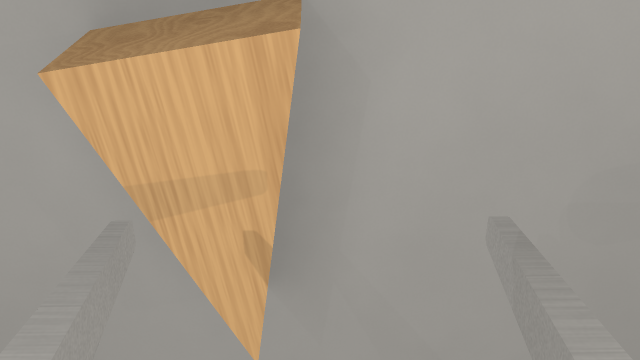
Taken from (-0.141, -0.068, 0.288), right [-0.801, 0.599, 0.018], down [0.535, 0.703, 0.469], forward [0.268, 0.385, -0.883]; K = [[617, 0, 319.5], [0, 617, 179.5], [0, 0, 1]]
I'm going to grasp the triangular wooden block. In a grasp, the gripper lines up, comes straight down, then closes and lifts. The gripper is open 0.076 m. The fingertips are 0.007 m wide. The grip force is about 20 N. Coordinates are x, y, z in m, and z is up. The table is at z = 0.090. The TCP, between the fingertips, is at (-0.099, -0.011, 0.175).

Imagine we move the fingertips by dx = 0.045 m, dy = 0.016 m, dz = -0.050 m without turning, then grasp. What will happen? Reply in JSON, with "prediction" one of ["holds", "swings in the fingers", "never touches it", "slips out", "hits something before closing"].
{"prediction": "holds"}

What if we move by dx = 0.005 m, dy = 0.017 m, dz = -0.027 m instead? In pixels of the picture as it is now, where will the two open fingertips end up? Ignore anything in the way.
(191, 230) and (475, 227)
